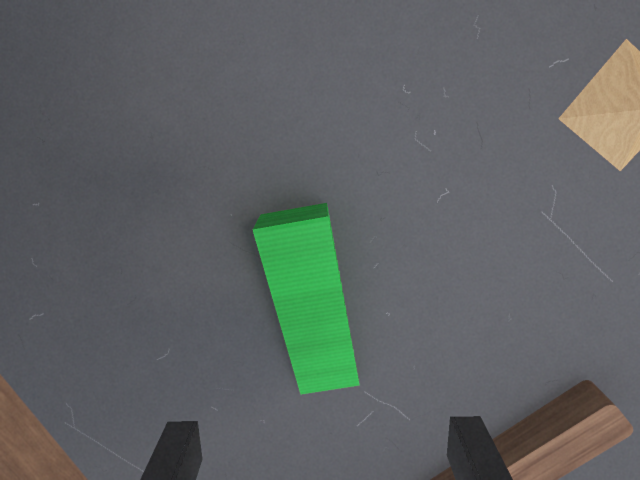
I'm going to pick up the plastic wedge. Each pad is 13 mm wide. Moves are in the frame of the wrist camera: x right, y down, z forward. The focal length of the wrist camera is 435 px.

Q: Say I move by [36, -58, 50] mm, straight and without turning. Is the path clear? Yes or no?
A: Yes
